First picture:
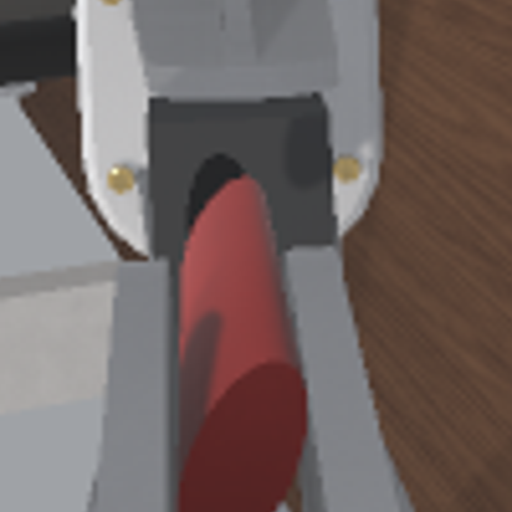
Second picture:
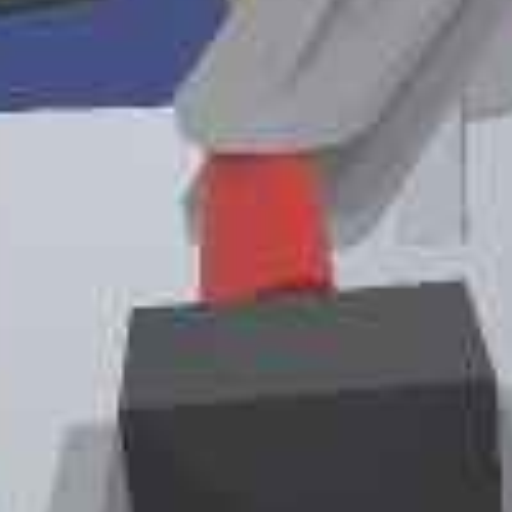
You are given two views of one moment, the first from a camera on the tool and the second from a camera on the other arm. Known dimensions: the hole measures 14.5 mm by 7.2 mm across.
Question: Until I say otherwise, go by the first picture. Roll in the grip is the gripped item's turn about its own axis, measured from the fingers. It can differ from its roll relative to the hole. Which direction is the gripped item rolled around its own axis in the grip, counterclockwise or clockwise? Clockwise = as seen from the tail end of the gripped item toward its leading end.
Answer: clockwise
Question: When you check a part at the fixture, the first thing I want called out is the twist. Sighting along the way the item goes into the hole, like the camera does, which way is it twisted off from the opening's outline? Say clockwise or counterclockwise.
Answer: clockwise
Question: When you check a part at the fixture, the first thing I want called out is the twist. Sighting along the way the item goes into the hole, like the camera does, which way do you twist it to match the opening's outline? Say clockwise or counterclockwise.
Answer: counterclockwise
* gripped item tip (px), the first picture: [224, 243]
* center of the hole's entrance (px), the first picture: [222, 223]
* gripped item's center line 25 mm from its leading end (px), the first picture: [229, 307]
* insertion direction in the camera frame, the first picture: [-0.01, -0.11, 0.99]
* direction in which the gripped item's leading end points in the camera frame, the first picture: [-0.01, -0.11, 0.99]
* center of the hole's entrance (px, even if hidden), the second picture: [270, 376]
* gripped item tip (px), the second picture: [266, 326]
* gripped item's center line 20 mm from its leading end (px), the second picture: [262, 244]
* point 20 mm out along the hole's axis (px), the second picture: [265, 283]
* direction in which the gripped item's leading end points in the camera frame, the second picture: [0.01, 0.35, -0.94]
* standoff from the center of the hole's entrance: 10.2 mm
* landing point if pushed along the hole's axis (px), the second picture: [268, 376]
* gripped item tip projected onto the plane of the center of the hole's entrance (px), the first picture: [222, 222]
